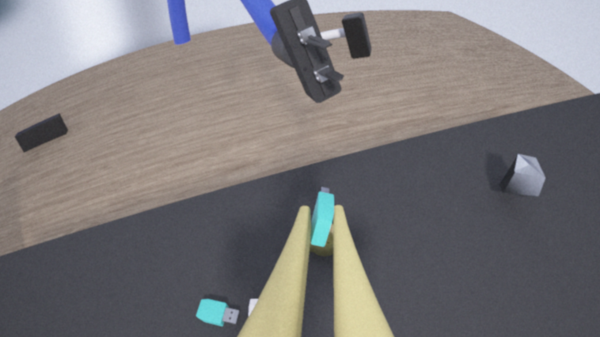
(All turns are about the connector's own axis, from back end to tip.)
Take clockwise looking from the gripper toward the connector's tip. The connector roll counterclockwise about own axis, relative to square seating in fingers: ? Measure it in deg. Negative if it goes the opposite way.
-15
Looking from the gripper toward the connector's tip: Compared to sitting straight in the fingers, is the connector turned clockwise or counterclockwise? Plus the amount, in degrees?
clockwise, 15 degrees
